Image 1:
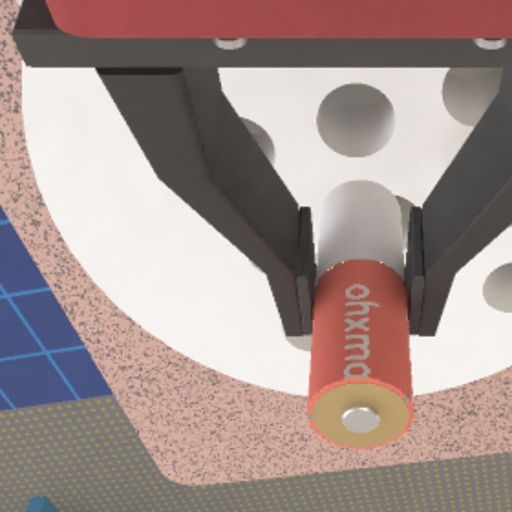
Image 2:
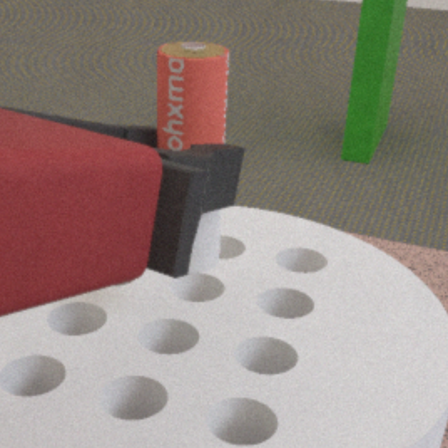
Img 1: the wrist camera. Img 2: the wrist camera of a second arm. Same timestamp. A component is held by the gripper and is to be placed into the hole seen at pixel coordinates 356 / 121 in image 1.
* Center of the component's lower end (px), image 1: [360, 214]
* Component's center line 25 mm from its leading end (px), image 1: [360, 273]
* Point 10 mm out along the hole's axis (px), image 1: [355, 140]
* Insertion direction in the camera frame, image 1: [0.00, -0.71, 0.71]
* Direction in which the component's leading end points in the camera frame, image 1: [0.00, -0.71, 0.71]
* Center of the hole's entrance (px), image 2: [168, 336]
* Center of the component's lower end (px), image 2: [188, 259]
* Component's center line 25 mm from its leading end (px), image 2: [190, 191]
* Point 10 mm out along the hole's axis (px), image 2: [168, 311]
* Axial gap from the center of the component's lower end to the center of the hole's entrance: 23.5 mm
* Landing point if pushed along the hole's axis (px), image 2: [187, 316]
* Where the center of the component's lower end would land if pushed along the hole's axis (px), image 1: [360, 167]

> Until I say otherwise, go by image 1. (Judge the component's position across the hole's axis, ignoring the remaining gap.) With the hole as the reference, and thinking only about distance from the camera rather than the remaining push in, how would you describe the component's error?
Further from the camera than the target

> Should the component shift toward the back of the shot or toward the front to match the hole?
Toward the front

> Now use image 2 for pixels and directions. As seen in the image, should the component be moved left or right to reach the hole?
Left

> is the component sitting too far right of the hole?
yes
